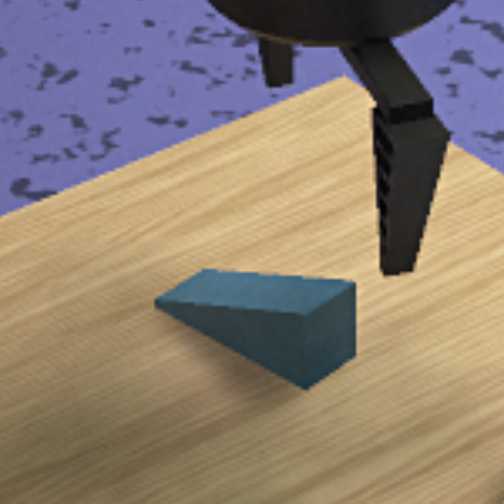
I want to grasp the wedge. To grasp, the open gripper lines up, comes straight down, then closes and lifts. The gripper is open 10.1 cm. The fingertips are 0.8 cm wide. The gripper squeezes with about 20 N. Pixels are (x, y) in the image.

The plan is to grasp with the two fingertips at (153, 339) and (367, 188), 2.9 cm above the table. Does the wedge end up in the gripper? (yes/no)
no
